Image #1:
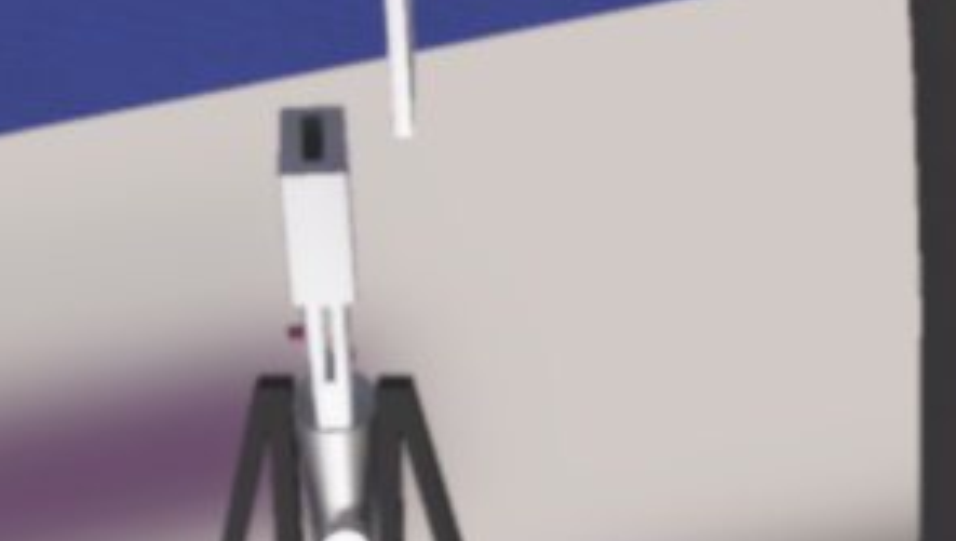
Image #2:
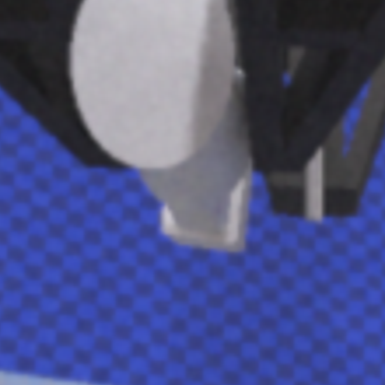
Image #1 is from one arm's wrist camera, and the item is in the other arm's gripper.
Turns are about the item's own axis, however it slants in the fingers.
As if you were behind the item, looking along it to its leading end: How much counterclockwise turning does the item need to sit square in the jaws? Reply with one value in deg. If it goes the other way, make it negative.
6

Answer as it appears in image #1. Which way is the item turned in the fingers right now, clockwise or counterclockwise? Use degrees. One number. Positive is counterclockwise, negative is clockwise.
6
